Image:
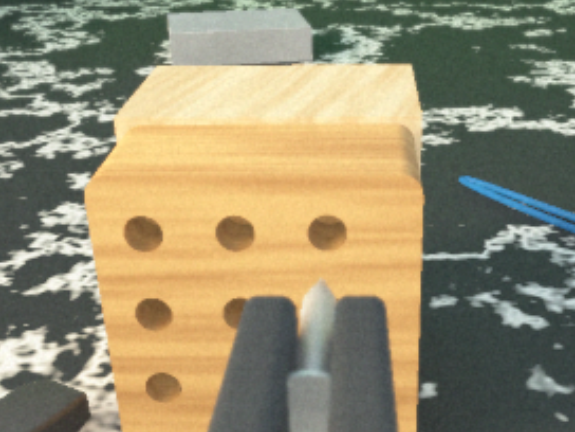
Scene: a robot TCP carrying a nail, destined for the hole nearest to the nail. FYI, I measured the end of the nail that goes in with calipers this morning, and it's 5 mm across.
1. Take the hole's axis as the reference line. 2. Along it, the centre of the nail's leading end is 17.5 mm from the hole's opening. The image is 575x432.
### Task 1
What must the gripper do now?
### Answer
It's lined up and straight, so slide it straight in.
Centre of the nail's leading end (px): (321, 280)
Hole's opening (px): (327, 233)
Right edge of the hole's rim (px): (347, 235)
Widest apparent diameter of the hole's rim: 40 px
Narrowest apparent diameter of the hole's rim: 36 px
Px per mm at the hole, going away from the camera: 5.4
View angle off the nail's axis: 27°
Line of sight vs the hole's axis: 24°
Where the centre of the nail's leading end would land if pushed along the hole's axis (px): (325, 233)
